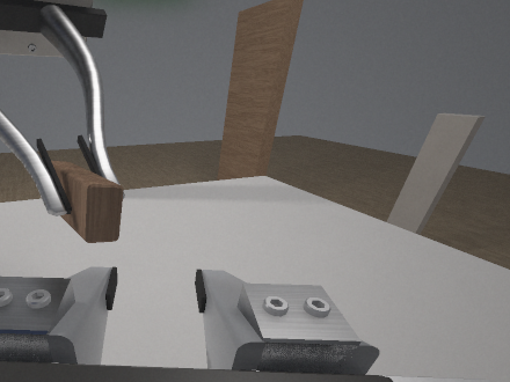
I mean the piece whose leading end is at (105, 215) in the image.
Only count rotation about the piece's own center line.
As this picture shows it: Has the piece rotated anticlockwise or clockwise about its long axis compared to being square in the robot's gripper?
clockwise
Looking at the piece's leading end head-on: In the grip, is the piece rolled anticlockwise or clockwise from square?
clockwise
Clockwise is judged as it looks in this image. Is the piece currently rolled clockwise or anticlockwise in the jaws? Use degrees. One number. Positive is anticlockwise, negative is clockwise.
-10
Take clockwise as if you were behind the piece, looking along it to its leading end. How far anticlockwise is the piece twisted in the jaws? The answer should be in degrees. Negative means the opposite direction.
+10
